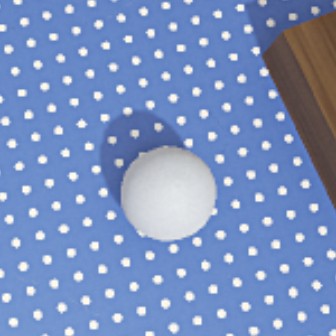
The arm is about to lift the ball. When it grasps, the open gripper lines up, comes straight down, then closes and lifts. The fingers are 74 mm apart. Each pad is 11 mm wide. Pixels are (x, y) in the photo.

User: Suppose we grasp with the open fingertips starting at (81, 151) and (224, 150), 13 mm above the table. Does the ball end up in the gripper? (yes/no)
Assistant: no
